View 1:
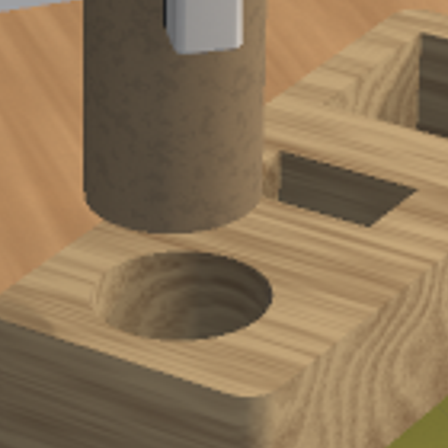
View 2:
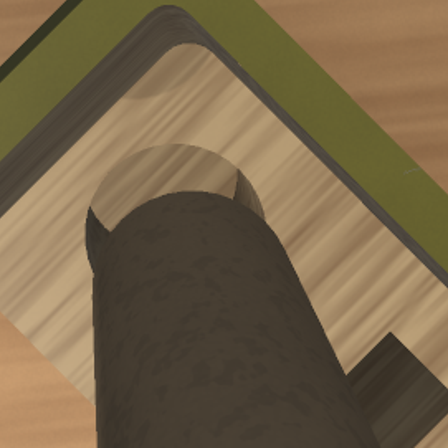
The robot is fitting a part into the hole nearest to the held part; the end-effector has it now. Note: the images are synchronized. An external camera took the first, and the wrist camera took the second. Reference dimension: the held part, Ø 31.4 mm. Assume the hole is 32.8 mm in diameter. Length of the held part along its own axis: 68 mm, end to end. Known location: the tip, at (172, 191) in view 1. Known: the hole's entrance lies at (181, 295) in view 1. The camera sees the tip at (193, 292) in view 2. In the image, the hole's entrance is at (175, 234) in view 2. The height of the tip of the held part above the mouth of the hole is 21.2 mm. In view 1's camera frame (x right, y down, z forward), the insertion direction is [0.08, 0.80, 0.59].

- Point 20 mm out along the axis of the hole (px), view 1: (181, 196)
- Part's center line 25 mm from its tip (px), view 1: (173, 62)
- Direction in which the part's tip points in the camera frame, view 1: [0.08, 0.80, 0.60]
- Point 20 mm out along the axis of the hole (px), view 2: (192, 298)
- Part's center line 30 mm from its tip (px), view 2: (227, 434)
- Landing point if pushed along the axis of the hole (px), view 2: (175, 225)
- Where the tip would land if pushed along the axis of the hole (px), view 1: (172, 296)

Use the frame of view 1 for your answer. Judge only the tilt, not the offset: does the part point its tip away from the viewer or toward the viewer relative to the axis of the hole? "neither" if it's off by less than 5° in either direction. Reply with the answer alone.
neither
